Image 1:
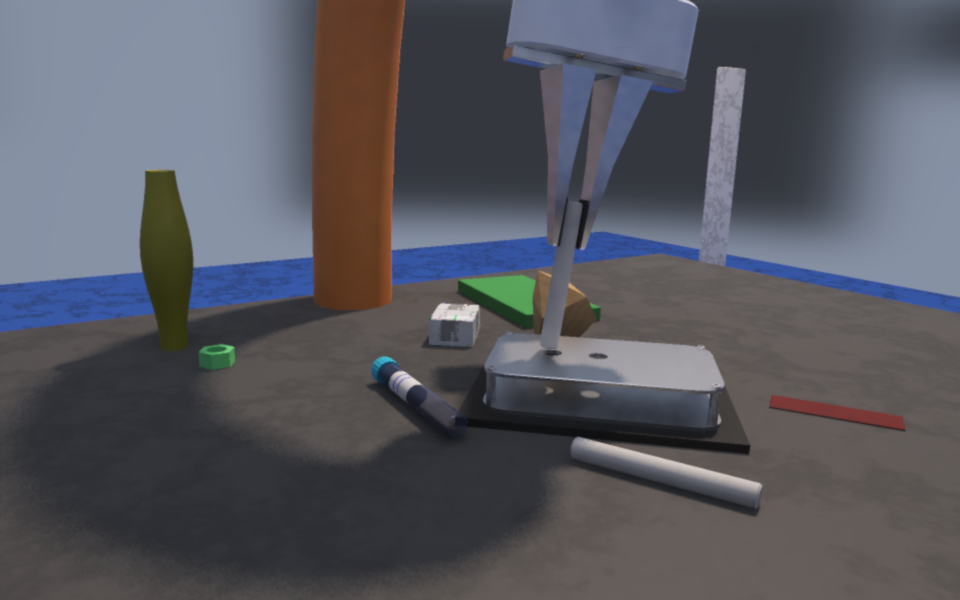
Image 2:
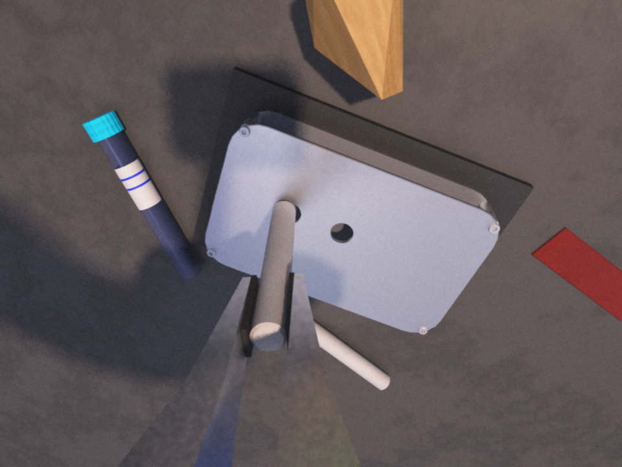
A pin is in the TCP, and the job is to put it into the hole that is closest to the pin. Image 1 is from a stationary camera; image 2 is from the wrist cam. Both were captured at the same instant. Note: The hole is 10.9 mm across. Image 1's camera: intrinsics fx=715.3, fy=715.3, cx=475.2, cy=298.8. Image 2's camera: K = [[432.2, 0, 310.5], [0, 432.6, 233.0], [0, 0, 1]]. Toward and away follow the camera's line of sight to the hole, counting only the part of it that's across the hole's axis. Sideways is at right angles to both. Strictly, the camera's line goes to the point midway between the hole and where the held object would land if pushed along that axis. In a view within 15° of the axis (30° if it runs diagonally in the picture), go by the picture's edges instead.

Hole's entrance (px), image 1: (552, 352)
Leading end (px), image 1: (548, 347)
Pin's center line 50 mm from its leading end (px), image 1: (563, 262)
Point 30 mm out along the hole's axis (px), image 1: (555, 302)
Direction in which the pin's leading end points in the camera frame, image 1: [-0.15, 0.97, 0.17]
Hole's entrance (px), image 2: (289, 213)
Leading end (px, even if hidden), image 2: (284, 210)
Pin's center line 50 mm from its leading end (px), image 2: (276, 271)
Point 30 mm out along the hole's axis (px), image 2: (276, 248)
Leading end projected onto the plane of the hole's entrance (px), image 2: (285, 208)
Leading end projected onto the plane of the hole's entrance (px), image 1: (548, 351)
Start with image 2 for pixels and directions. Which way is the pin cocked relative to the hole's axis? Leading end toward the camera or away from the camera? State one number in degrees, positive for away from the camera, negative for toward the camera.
5
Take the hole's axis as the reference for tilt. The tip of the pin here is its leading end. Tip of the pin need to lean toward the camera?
Yes
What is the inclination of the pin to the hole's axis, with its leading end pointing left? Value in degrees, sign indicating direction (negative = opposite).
6
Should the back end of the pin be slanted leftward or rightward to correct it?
It should be slanted leftward.
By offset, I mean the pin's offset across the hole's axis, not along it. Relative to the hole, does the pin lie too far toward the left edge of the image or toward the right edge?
It lies too far toward the left edge.
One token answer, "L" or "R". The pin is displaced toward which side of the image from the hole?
L
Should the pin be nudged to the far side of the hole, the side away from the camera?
Yes
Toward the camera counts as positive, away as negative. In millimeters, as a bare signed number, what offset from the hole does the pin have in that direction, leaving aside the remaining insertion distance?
1.8
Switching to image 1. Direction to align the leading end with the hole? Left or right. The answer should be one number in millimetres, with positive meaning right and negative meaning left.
2.5
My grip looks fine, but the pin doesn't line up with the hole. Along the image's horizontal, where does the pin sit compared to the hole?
To the left of it.
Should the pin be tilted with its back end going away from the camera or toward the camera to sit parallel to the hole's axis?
Toward
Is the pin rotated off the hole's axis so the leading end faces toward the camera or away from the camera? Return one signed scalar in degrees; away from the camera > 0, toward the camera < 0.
-5
